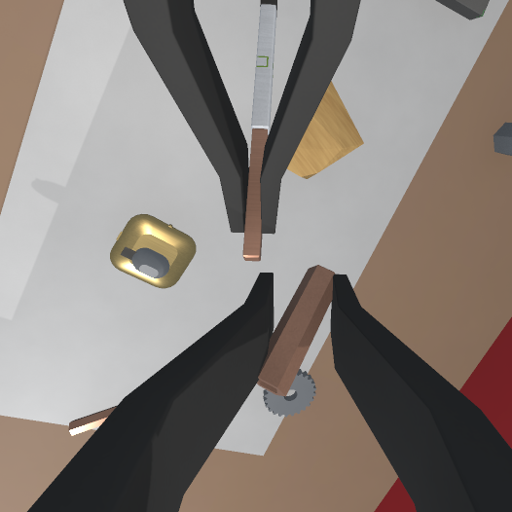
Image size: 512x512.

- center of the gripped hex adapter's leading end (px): (324, 275)
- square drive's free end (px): (251, 259)
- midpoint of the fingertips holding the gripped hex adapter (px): (302, 301)
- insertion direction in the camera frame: [0.03, -0.95, 0.32]
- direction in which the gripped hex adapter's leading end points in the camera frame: [0.44, -0.74, 0.51]
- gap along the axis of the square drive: 4 mm
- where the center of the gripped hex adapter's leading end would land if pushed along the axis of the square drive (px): (324, 264)
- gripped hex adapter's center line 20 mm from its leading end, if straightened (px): (324, 329)
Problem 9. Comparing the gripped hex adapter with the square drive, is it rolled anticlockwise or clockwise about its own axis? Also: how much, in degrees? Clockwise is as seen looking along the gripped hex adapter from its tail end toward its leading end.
anticlockwise, 1 deg
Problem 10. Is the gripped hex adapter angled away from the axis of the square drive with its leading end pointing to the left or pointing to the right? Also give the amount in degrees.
right, 25 deg
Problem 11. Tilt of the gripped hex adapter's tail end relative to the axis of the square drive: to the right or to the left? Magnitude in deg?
left, 25 deg
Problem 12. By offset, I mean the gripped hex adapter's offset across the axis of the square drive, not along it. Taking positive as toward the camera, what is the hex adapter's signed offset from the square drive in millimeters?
-4 mm
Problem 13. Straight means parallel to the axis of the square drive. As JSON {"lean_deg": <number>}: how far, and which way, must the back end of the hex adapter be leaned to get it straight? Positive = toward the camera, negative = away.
{"lean_deg": -16}
